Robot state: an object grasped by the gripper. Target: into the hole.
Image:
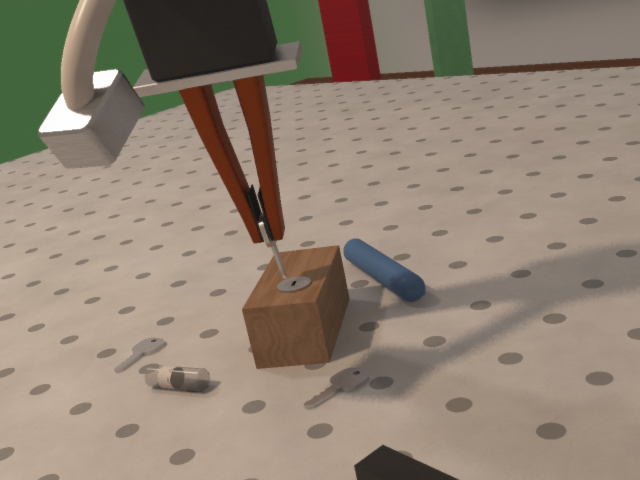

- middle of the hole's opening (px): (293, 283)
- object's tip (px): (285, 277)
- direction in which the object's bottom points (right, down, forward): [0.32, 0.90, 0.28]
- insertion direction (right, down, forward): [0.19, 0.93, 0.33]
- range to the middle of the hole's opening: 48.3 cm
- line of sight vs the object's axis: 71.8°
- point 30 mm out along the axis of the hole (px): (283, 237)
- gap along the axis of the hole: 4.4 mm
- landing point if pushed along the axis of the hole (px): (287, 284)
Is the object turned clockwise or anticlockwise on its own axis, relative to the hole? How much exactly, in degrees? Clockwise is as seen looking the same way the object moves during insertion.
Hard to tell from this view: somewhere between 8.0° clockwise and 35.0° anticlockwise. I'd look again from closer, or from another side.
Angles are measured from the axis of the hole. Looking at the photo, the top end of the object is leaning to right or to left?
left
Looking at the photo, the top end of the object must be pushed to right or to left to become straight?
right
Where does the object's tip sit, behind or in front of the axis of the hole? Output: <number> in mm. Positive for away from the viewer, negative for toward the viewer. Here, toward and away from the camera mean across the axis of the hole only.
0.7
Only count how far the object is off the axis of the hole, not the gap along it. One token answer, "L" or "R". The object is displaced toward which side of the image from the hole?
L
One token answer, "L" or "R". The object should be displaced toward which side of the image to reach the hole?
R
